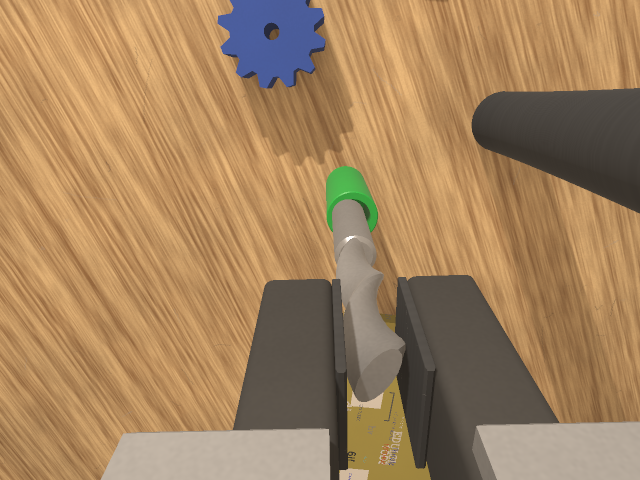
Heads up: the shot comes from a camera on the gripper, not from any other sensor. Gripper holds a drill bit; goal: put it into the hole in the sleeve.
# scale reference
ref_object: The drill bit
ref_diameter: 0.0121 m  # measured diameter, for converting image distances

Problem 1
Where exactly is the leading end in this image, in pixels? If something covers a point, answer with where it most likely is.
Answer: (347, 214)

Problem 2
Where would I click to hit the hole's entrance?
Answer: (352, 216)

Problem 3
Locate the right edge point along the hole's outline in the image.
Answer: (370, 213)

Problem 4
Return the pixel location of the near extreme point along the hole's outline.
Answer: (348, 199)

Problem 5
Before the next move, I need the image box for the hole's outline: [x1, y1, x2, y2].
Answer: [334, 199, 370, 233]

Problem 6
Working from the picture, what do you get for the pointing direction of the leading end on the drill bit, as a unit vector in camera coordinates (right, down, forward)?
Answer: [0.01, -0.33, 0.94]

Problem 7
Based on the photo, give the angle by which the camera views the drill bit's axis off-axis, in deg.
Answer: 16

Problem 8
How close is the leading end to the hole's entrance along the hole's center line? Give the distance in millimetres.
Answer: 1.8 mm

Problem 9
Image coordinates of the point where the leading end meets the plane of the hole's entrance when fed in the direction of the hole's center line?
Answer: (347, 212)

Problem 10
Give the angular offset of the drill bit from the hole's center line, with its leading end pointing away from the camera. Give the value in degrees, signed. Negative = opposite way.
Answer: 0

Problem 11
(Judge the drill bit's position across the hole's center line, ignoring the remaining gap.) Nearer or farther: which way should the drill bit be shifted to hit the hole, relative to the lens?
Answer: Farther

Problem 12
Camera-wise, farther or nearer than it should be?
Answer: Nearer

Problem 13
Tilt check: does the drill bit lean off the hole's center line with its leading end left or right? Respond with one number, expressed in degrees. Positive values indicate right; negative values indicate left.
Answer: 0

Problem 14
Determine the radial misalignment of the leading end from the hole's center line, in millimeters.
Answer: 2.5
